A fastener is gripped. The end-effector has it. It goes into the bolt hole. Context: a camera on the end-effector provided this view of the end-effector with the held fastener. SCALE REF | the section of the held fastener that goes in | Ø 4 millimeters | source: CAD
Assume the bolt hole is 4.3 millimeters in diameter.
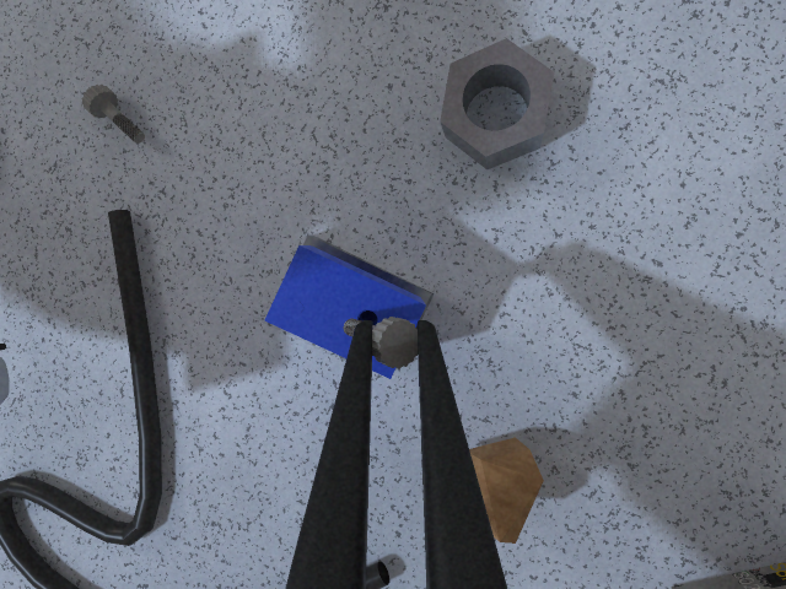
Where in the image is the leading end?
x=350, y=326
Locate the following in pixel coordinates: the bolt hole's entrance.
x=368, y=320
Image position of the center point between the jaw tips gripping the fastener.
x=395, y=326
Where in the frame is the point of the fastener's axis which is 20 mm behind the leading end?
x=399, y=343
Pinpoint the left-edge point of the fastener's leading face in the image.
x=342, y=327
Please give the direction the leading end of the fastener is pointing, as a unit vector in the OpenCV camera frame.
[-0.53, -0.11, 0.84]
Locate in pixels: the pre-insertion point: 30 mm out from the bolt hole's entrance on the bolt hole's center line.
x=361, y=343
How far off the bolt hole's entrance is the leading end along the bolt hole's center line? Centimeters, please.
Unclear from nearly end-on: about 0.00 to 1.30 cm. A look from the side would help.
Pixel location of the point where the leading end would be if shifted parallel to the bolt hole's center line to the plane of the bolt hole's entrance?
x=351, y=325
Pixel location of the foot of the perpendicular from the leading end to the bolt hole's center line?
x=367, y=321
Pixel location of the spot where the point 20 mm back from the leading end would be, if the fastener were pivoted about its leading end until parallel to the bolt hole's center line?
x=343, y=342
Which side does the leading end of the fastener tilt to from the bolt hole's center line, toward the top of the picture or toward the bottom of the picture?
up
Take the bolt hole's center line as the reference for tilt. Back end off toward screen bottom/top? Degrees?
Toward screen bottom, 2°
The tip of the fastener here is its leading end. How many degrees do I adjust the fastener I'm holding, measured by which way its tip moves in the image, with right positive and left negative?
31°
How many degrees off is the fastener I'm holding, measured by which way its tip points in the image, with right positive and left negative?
-31°
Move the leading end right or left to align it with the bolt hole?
right
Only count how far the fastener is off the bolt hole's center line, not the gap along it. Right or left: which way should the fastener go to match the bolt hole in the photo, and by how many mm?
Right, 3.7 mm
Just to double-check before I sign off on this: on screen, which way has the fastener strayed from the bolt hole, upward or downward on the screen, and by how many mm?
Downward, 1.2 mm
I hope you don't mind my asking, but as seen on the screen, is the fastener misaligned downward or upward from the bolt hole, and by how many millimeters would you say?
Downward, 1.2 mm
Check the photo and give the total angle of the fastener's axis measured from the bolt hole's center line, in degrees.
31°
